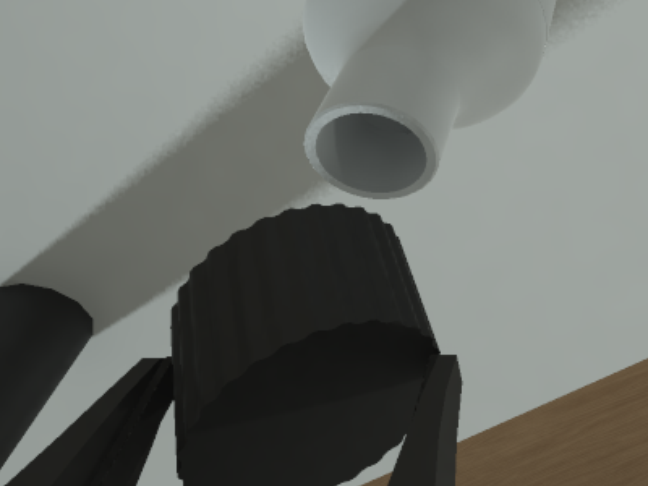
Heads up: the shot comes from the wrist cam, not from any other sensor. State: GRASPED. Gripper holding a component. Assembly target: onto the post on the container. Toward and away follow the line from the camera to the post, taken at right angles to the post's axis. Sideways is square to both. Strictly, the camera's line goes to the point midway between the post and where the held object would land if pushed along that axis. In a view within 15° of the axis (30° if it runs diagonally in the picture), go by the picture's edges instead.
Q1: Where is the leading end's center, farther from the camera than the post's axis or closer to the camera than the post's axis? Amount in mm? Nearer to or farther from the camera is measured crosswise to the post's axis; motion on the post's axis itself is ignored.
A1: 1.1 mm closer
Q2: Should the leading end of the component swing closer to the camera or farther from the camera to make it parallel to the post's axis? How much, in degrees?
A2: 16 degrees closer
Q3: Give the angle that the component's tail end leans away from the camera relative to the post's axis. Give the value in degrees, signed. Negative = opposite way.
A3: -16
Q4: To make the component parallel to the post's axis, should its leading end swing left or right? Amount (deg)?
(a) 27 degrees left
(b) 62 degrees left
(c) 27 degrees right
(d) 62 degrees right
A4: c
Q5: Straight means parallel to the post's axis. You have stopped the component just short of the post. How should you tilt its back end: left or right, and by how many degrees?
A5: Left, 27°
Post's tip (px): (371, 154)
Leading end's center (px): (294, 288)
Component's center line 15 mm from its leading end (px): (310, 368)
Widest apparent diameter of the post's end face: 132 px
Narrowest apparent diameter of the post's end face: 91 px
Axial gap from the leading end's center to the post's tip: 30.4 mm
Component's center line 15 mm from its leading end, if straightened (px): (249, 384)
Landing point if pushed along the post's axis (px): (362, 146)
